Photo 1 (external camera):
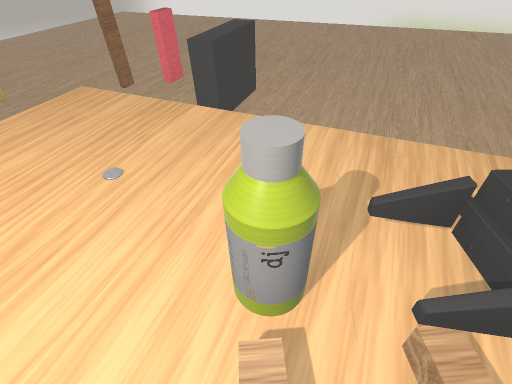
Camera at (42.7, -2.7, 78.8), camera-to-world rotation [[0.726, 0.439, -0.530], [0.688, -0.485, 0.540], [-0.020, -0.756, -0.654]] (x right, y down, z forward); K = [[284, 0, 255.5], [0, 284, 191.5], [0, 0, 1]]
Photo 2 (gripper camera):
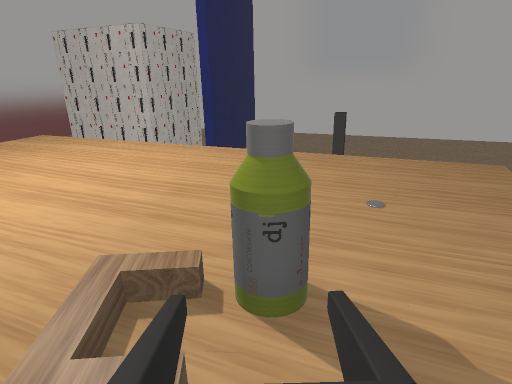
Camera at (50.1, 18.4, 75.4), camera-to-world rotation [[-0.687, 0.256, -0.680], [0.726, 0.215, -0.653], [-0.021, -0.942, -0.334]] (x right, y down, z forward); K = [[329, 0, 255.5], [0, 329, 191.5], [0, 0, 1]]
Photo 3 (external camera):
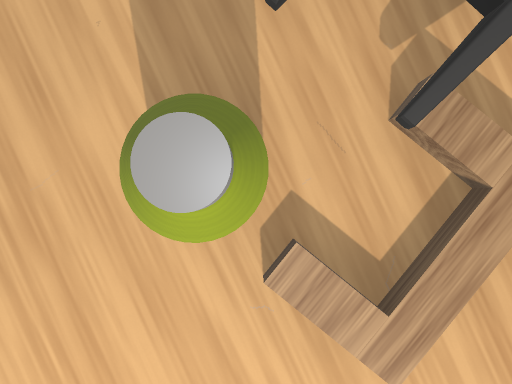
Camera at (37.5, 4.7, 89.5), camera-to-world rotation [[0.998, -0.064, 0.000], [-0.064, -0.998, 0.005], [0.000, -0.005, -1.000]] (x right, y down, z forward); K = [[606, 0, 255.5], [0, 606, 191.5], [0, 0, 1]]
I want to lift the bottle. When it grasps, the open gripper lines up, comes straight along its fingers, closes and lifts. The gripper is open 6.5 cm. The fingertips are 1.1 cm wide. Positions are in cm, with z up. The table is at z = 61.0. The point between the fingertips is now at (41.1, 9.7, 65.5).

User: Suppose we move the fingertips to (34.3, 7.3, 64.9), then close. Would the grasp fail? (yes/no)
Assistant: yes
